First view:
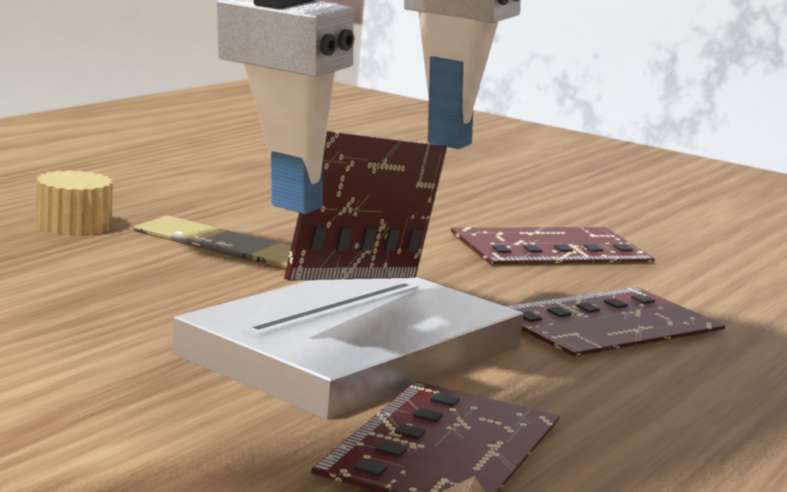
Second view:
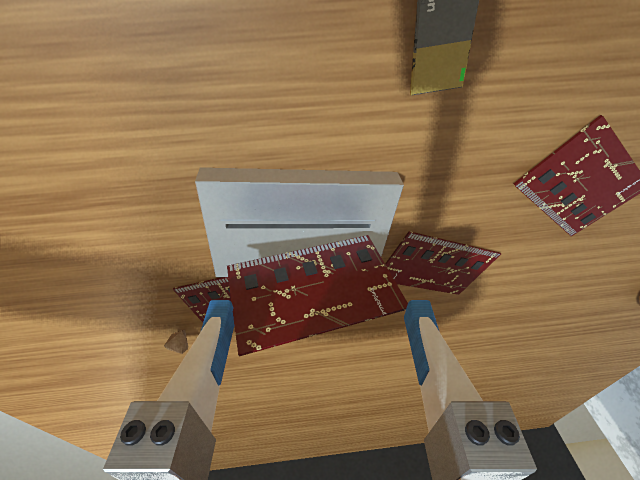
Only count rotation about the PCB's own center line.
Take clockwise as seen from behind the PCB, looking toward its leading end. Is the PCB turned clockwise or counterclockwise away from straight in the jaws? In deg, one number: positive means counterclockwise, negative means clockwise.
-0.5
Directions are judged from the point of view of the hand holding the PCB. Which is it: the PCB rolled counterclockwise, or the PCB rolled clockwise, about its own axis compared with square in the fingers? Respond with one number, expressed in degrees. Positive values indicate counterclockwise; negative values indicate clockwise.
-0.5
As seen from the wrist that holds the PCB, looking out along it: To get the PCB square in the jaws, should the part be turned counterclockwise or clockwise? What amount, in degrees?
Counterclockwise, 0.5°
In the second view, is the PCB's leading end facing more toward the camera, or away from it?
Away
